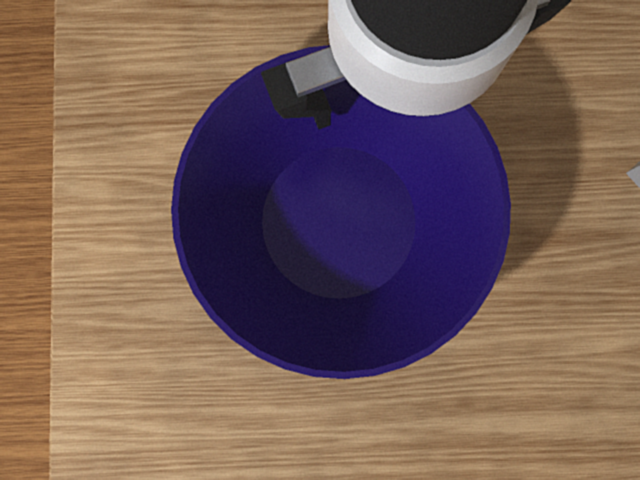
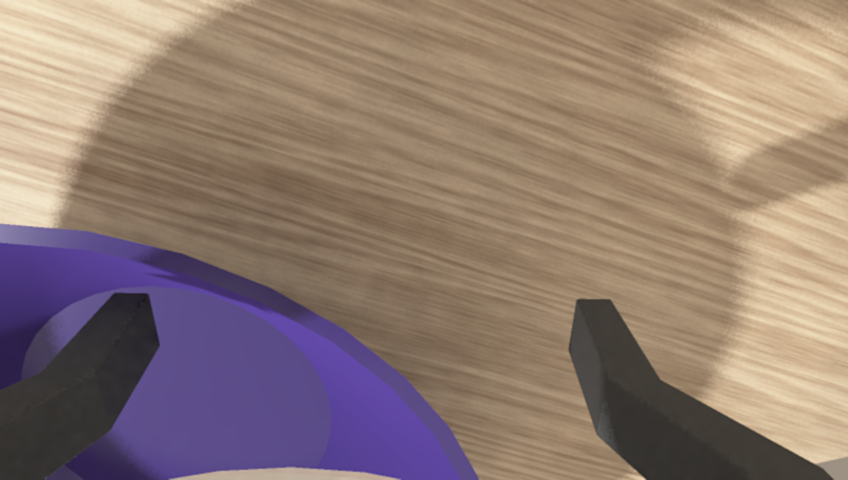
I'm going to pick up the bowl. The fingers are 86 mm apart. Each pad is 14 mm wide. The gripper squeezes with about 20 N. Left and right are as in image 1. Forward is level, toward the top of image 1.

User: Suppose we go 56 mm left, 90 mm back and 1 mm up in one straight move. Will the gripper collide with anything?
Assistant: Yes.
